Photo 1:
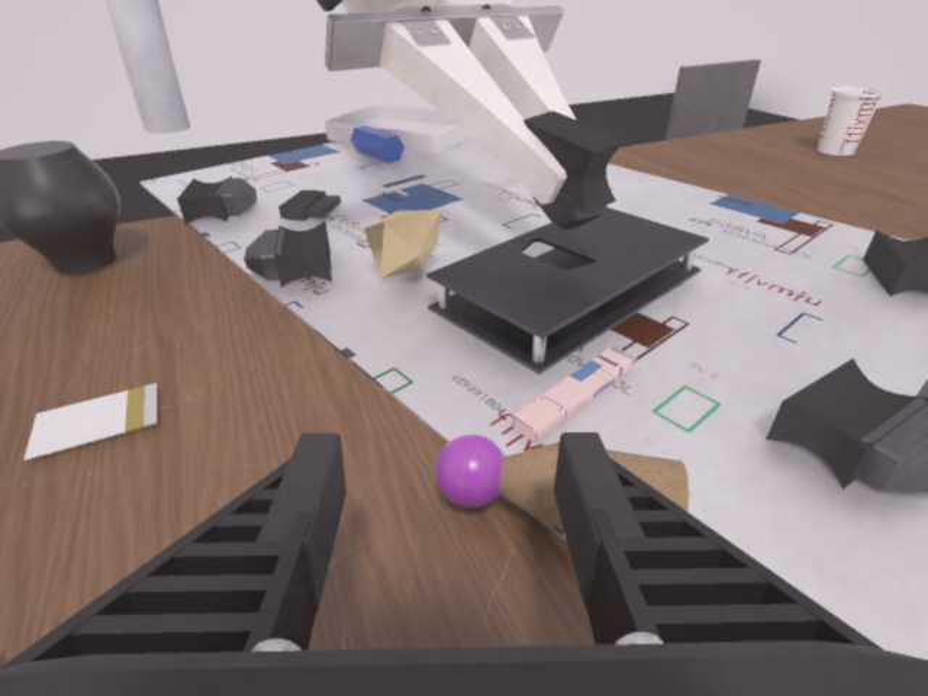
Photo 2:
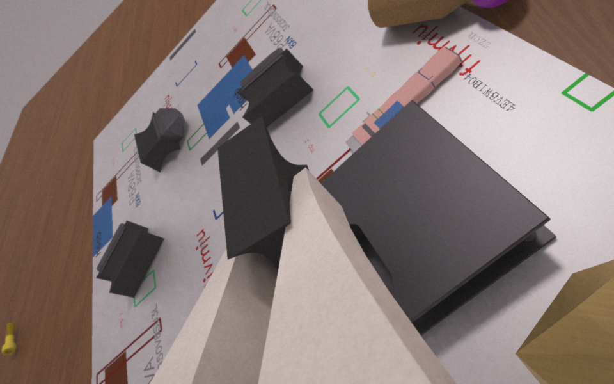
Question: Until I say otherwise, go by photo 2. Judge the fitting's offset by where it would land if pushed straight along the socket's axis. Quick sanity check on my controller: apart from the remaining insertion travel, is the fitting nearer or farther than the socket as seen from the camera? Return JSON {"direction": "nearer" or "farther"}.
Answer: {"direction": "farther"}
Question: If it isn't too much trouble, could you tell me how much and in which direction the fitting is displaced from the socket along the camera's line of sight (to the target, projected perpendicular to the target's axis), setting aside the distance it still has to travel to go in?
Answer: 3 mm away from the camera
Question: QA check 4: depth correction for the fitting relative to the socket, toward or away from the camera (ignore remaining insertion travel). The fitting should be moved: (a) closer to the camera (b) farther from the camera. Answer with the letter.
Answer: a
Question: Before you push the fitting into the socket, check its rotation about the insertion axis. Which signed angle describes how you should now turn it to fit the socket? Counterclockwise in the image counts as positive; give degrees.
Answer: +8°
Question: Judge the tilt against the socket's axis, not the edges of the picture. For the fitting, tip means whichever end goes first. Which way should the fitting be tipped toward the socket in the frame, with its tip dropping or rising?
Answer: rising
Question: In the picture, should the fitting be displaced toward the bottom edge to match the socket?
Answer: Yes
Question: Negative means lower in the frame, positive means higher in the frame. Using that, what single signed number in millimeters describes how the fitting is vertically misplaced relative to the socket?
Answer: +1 mm
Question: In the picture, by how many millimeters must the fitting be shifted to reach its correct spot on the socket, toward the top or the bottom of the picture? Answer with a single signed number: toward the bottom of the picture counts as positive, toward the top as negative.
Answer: +1 mm
